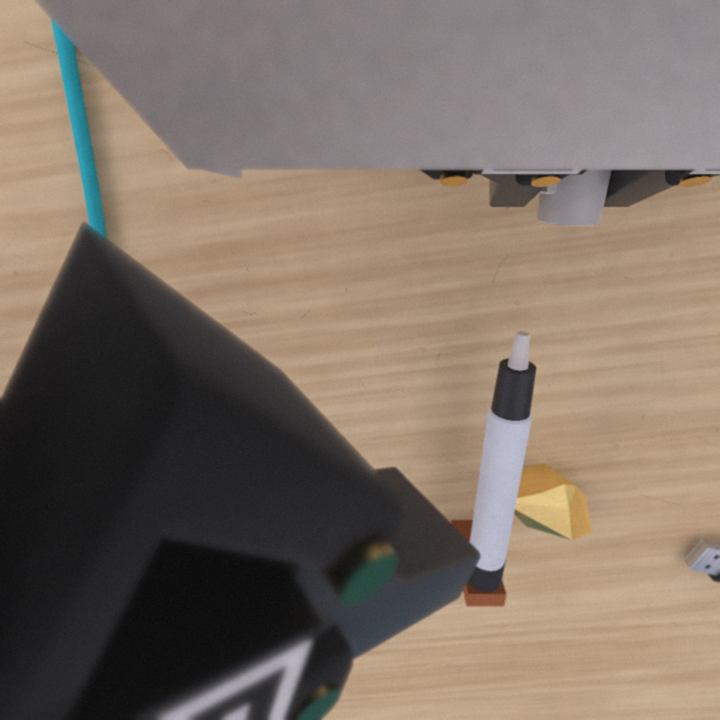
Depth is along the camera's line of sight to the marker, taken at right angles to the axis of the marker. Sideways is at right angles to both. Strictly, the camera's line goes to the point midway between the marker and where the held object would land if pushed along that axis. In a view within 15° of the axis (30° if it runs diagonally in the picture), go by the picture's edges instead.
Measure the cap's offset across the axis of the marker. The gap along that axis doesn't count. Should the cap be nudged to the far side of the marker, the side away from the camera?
Yes

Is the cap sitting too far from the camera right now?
No

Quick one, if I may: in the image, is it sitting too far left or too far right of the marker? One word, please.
right

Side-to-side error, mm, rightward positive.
5 mm
